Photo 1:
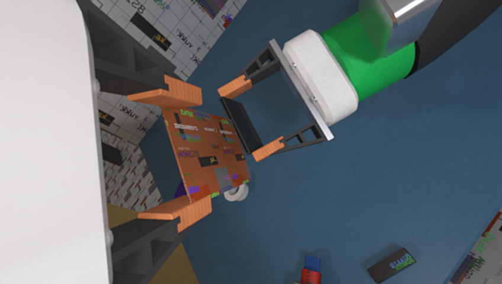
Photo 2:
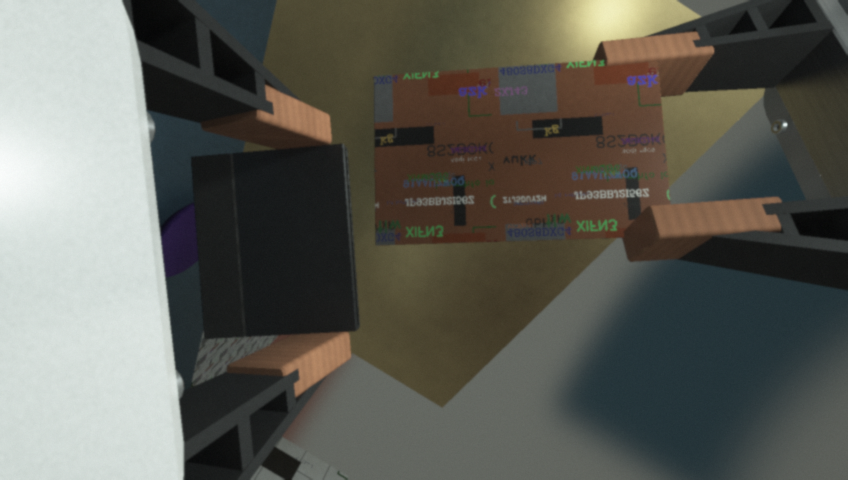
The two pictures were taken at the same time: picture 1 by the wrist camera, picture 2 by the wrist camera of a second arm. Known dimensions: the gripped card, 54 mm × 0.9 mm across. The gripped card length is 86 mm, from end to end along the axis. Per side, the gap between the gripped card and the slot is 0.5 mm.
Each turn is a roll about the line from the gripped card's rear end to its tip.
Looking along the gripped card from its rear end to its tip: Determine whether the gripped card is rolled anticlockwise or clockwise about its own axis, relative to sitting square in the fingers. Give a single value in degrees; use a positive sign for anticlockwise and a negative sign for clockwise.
16

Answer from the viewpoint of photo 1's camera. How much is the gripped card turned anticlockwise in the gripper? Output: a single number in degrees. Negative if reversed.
16
